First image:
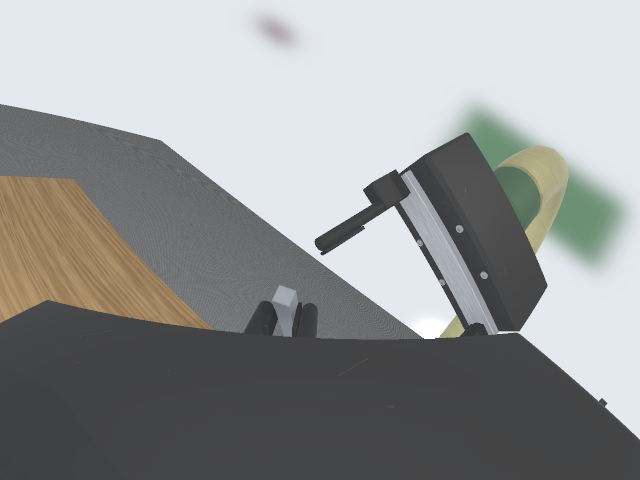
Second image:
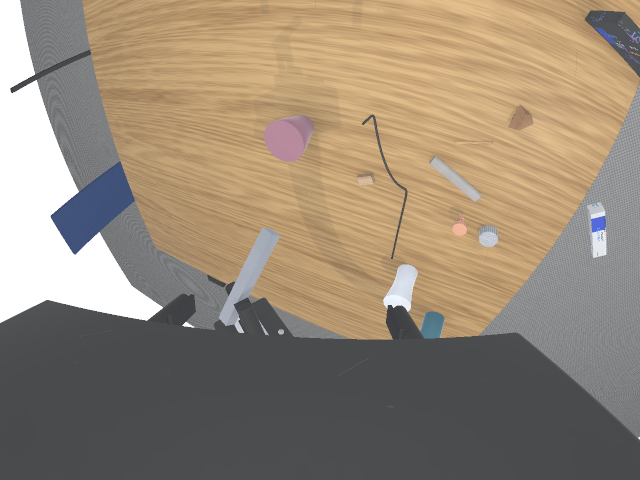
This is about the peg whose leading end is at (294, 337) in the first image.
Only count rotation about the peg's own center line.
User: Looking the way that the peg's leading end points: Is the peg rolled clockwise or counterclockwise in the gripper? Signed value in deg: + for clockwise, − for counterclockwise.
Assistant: 18
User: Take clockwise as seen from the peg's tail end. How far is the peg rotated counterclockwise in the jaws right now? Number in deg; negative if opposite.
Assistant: -18
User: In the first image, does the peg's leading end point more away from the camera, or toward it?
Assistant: Away
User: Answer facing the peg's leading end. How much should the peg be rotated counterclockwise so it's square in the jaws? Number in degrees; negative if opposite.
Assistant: -18
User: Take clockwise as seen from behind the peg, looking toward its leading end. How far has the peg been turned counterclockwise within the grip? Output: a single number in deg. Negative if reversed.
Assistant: -18
